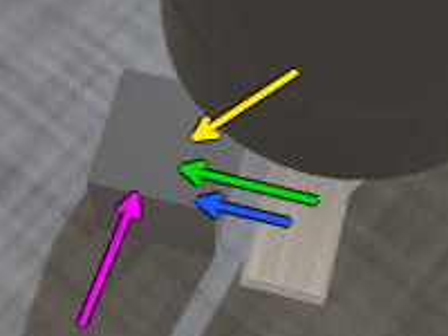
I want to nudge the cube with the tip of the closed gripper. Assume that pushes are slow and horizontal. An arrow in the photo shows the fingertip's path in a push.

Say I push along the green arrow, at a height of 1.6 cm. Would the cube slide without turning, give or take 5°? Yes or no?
Yes
